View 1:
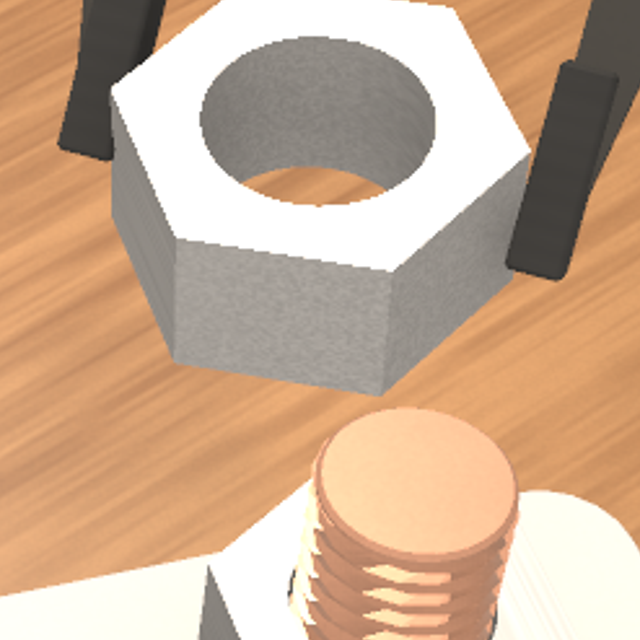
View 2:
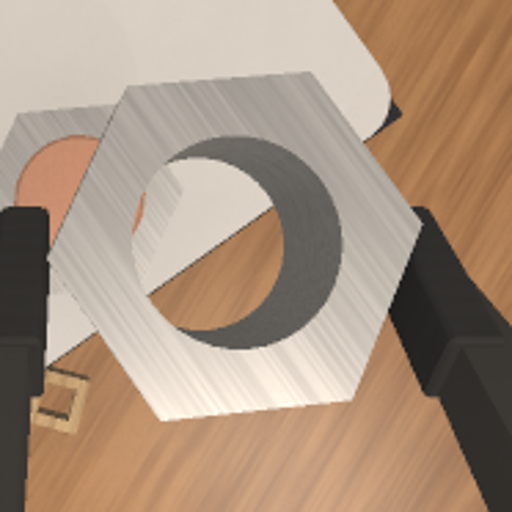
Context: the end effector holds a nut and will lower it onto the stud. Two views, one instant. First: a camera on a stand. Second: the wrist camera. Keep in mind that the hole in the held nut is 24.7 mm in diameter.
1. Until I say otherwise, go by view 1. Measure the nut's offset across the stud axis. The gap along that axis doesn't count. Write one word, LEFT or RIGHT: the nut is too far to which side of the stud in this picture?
LEFT
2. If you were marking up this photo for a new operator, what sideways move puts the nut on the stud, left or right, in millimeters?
Right, 16.2 mm
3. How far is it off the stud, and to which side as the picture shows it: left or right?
16.2 mm to the left
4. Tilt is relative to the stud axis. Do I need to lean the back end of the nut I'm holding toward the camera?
No.
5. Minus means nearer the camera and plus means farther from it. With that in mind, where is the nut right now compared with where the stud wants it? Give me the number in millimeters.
+8.5 mm
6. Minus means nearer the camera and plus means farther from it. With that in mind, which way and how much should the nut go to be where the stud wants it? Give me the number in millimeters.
-8.5 mm
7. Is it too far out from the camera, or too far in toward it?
Too far out from the camera, 8.5 mm.
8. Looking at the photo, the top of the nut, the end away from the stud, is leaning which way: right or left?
left
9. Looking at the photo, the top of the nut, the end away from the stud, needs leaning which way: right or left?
right
